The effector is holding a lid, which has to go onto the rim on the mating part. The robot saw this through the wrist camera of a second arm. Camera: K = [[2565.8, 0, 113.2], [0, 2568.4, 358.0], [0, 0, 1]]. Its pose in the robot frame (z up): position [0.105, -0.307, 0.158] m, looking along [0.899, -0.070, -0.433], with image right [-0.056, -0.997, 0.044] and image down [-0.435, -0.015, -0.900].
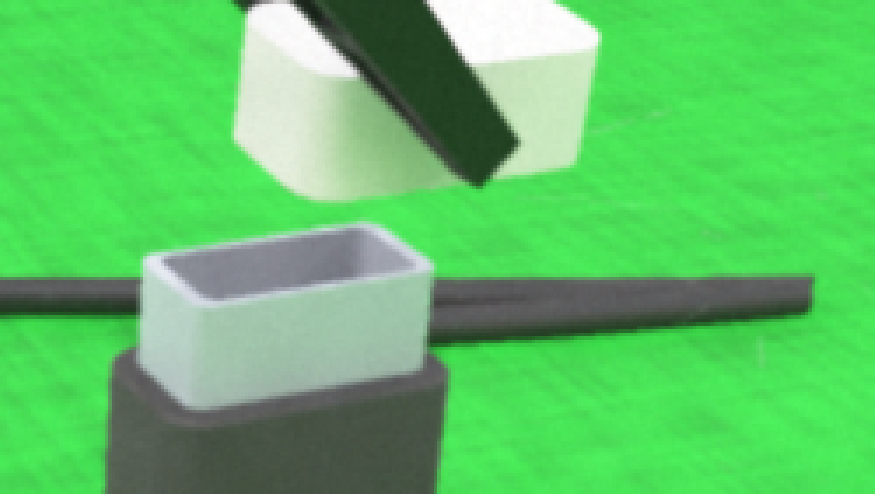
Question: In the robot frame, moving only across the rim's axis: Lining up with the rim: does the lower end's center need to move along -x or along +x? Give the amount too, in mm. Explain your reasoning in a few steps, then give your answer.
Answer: Move right ≈ -11.4 mm, along [-0.17, -0.99, 0.00]
Move farther from the camera ≈ -2.6 mm, along [0.99, -0.17, 0.00]
x: -11.4 × -0.17 + -2.6 × 0.99 = -0.6 mm
Answer: -x, 0.6 mm

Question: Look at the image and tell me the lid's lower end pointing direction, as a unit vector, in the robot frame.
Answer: [0.07, 0.03, -1.00]

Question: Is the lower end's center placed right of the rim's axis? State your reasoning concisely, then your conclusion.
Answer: Lower end at (406, 147), rim at (289, 262)
Gap along the axis ≈ 13.3 mm
Pushed straight on, it lands at (394, 262)
Its miss has a component of 105.0 px right
Scale that way ≈ 9.24 px/mm
Offset = 105.0 / 9.24 = 11.4 mm
Answer: Yes

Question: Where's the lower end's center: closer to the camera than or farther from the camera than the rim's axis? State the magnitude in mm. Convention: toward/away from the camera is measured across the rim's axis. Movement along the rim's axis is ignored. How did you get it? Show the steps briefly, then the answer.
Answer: Lower end at (406, 147), rim at (289, 262)
Gap along the axis ≈ 13.3 mm
Pushed straight on, it lands at (394, 262)
Its miss has a component of 9.4 px farther from the camera
Scale that way ≈ 3.63 px/mm
Offset = 9.4 / 3.63 = 2.6 mm
Answer: Farther, 2.6 mm

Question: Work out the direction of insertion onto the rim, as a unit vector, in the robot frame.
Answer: [0.00, 0.00, -1.00]

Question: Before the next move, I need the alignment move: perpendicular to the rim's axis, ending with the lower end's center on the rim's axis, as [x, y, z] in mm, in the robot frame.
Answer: [-0.6, 11.6, 0.0]

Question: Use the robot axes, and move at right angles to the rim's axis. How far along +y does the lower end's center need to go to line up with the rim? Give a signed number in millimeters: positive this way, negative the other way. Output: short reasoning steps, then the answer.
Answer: Move right ≈ -11.4 mm, along [-0.17, -0.99, 0.00]
Move farther from the camera ≈ -2.6 mm, along [0.99, -0.17, 0.00]
y: -11.4 × -0.99 + -2.6 × -0.17 = 11.7 mm
Answer: 11.7

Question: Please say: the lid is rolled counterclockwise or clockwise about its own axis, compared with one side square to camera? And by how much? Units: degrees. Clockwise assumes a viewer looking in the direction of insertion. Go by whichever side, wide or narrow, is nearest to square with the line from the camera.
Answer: Counterclockwise, 35 degrees

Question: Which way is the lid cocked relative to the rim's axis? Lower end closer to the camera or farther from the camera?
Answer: Farther

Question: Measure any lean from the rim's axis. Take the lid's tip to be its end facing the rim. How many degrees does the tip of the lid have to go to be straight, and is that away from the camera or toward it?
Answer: 4°, toward the camera

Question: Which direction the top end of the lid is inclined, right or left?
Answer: It is inclined to the right.
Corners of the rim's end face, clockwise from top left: (136, 256), (373, 220), (441, 268), (197, 308)
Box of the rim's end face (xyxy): [136, 220, 441, 308]
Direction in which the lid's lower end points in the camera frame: [-0.08, 0.87, 0.49]
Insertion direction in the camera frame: [-0.04, 0.90, 0.43]
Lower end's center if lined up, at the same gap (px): (298, 147)
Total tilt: 5 degrees
